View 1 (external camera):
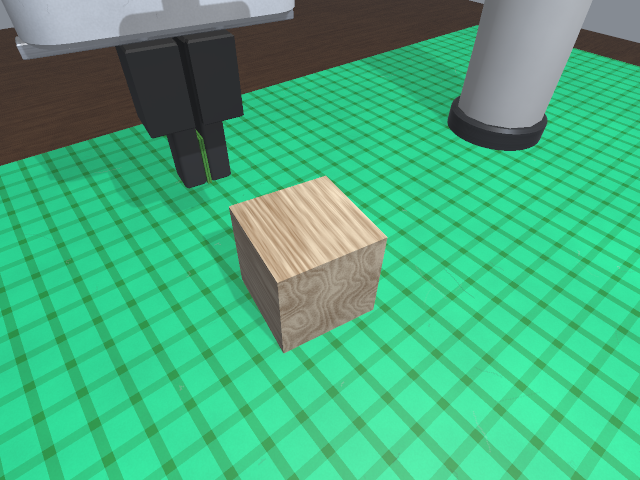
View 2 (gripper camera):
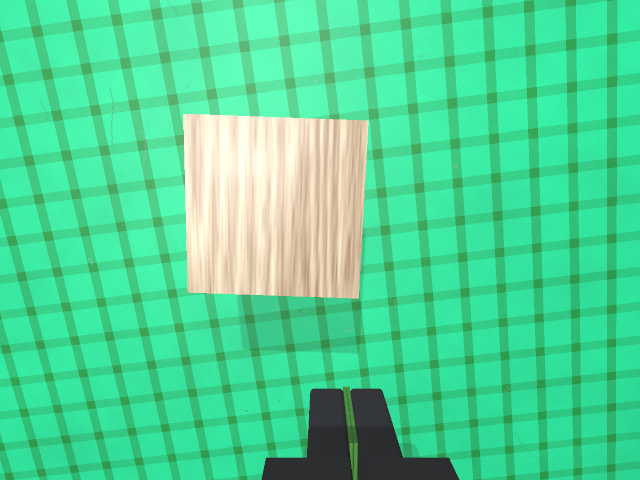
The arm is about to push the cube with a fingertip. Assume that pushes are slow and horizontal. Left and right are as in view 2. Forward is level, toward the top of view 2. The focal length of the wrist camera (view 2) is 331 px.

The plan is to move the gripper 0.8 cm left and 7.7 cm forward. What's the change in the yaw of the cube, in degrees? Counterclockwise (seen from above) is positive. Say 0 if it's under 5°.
18

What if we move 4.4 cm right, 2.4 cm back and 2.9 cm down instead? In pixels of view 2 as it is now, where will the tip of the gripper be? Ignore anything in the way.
[430, 415]

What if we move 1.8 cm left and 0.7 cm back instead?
[300, 424]

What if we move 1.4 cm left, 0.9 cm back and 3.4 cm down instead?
[313, 382]
